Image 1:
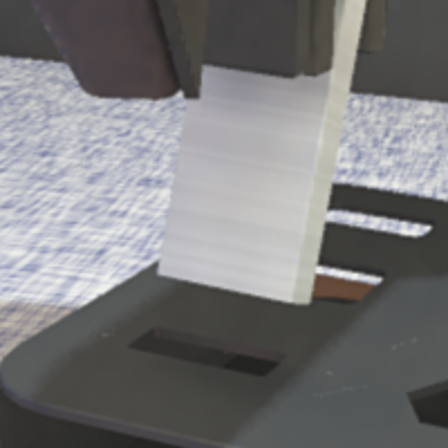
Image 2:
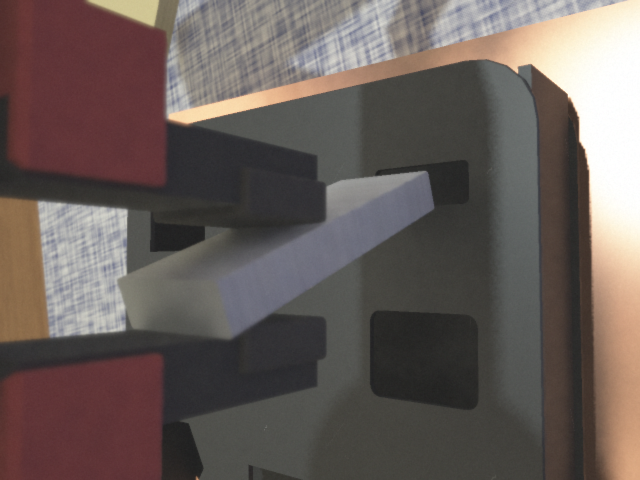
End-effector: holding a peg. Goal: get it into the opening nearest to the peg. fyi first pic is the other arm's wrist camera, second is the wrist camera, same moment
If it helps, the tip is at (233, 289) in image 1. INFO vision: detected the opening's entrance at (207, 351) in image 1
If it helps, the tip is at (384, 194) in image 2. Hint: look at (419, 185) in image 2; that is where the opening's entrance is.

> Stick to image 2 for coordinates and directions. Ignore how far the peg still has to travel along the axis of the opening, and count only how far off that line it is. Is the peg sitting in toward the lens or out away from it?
out
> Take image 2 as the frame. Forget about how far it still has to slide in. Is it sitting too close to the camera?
No
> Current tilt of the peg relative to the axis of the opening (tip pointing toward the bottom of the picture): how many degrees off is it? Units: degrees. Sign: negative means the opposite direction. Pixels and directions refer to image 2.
-20.4
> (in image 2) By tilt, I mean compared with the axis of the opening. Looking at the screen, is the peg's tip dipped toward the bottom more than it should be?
No
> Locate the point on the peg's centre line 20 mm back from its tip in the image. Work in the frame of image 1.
(255, 169)
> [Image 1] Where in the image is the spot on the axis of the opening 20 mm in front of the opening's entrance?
(207, 238)
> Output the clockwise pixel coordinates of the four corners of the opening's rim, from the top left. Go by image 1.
(124, 347), (154, 326), (289, 354), (264, 377)
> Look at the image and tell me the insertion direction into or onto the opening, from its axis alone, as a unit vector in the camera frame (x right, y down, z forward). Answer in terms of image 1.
[-0.09, 0.89, 0.46]
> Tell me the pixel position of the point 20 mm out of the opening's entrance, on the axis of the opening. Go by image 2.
(375, 175)
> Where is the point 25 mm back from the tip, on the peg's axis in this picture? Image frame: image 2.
(322, 226)
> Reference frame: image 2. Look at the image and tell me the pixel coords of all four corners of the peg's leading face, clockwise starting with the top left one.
(338, 180), (427, 170), (434, 209), (346, 215)
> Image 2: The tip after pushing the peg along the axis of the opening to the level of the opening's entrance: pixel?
(407, 198)
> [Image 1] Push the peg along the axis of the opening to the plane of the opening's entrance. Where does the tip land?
(233, 348)
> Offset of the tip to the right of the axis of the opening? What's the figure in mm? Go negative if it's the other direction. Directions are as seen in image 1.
4.3
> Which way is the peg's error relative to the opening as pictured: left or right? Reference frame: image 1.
Right
